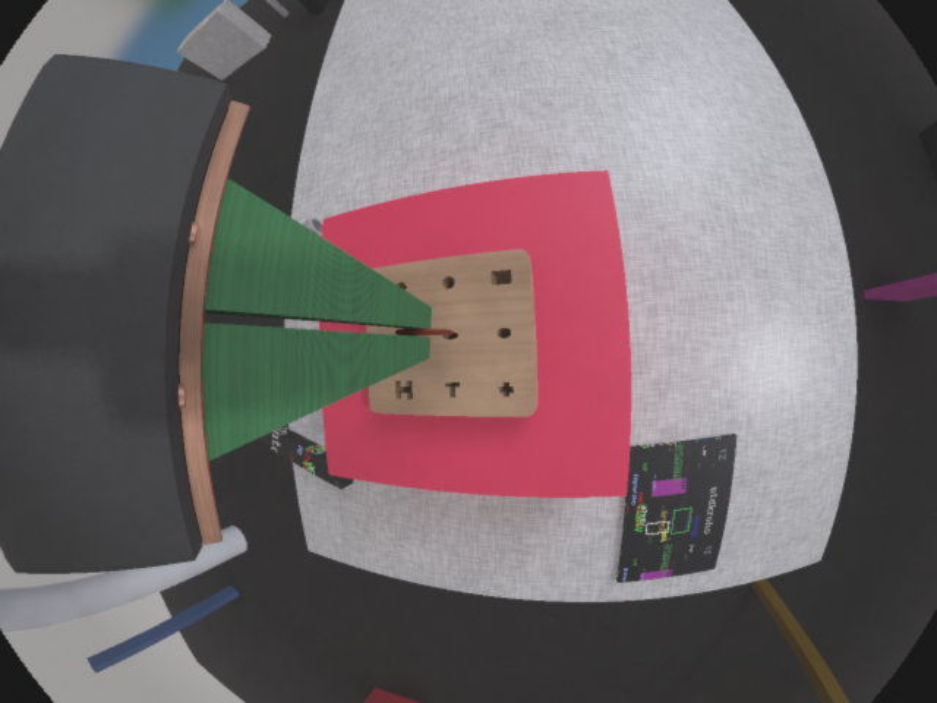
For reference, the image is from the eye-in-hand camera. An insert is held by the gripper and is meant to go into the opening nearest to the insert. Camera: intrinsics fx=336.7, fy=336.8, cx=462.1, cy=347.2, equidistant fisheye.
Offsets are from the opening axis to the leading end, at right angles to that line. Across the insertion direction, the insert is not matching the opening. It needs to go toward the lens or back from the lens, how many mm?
Back from the lens, 4.2 mm.

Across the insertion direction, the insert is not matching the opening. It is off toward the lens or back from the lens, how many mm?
Toward the lens, 4.2 mm.

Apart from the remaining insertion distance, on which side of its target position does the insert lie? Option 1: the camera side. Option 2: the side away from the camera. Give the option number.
1

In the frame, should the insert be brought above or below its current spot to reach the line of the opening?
Below

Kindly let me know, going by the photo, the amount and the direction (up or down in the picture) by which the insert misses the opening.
Up, 1.5 mm

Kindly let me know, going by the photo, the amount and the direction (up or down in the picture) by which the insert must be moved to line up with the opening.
Down, 1.5 mm

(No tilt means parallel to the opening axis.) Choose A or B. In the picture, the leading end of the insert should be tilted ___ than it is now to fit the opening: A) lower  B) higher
A

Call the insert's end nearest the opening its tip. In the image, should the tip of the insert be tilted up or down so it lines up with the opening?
down

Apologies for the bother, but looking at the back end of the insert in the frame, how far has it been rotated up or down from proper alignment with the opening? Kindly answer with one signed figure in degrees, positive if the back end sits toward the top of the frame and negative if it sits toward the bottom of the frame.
-3°
